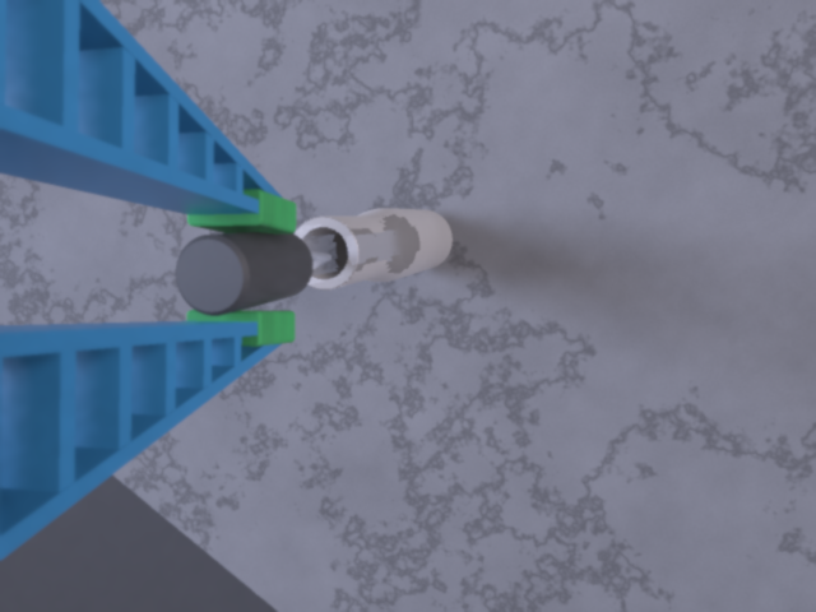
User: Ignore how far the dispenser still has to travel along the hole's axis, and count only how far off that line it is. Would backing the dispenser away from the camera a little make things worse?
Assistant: No

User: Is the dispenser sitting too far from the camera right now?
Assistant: No

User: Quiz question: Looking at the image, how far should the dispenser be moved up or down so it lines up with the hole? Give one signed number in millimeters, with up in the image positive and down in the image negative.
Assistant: +1.4 mm
